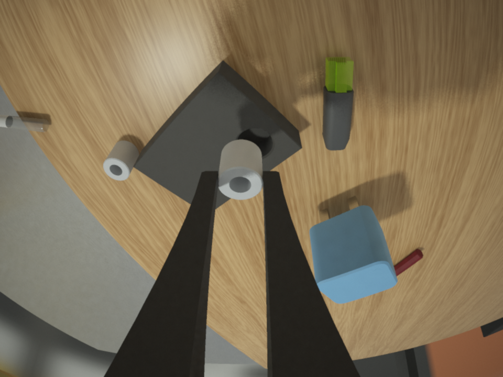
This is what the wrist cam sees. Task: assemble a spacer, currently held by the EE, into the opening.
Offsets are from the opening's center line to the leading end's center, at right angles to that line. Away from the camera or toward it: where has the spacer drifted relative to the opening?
Toward it
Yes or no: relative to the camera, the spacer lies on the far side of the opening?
No
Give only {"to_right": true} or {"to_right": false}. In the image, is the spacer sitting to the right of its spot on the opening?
{"to_right": false}
